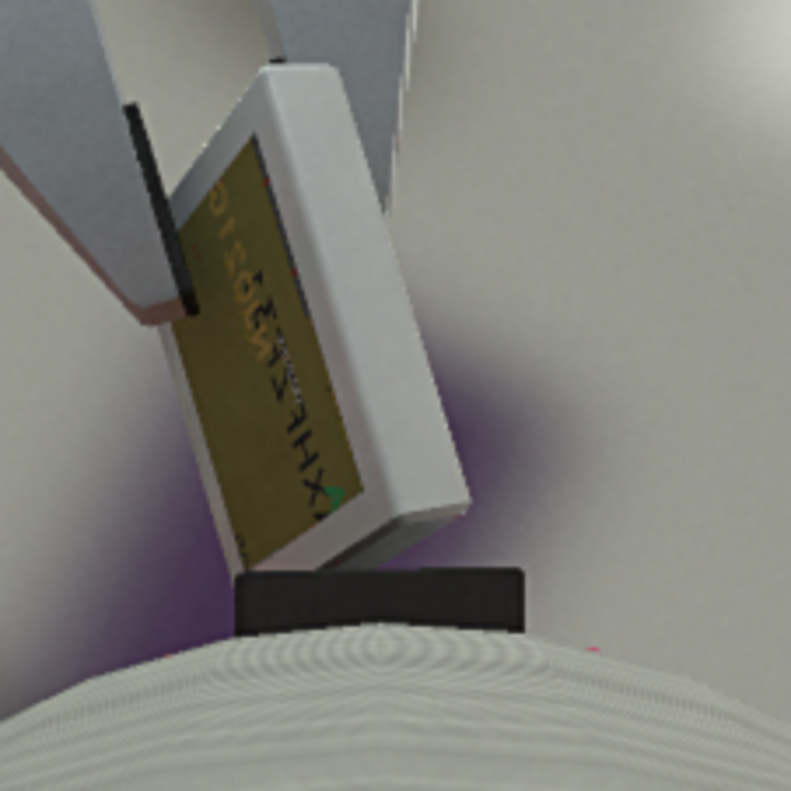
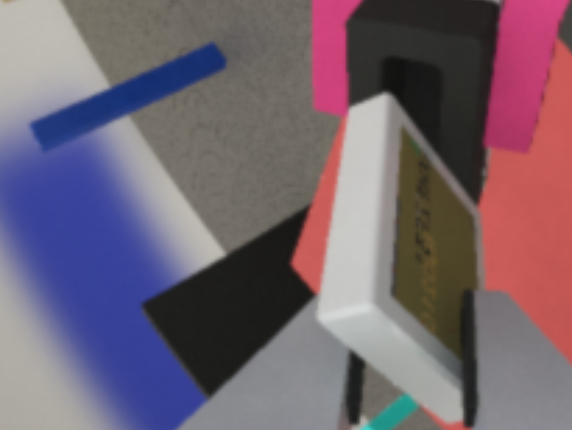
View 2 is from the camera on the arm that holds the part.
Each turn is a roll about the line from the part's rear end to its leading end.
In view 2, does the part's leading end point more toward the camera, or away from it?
away
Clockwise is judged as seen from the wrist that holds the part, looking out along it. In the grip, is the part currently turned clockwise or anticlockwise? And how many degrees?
30° anticlockwise
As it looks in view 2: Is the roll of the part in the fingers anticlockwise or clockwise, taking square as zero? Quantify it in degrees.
30° anticlockwise
